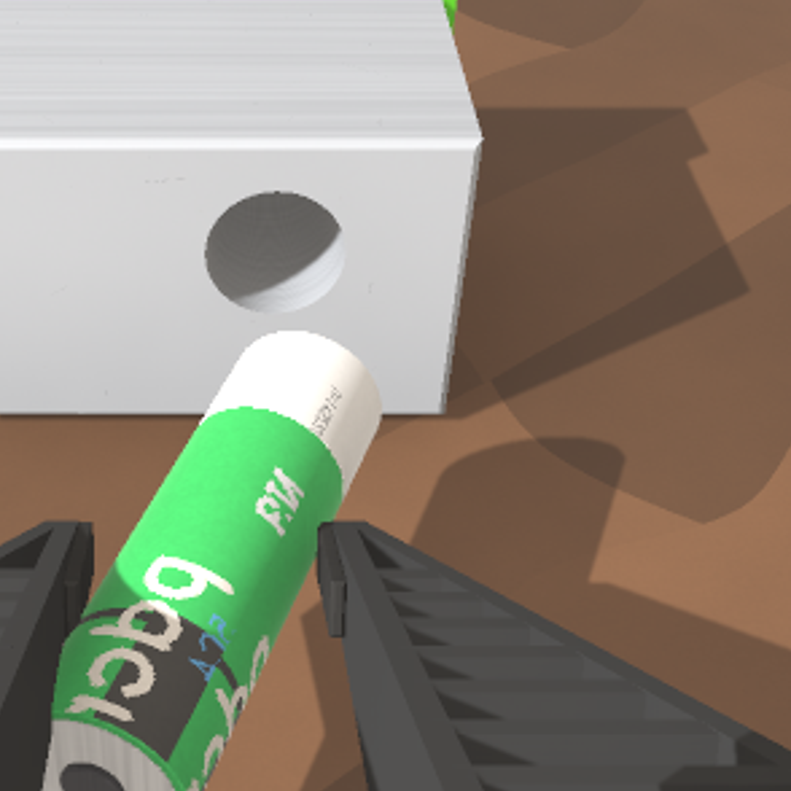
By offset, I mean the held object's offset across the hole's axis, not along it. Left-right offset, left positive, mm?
-3.2 mm
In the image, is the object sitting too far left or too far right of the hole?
Right
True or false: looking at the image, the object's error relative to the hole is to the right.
True
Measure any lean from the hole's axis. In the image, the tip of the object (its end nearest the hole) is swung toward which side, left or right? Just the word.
right
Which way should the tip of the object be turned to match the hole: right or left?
Left
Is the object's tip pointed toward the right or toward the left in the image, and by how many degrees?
Toward the right, 21°
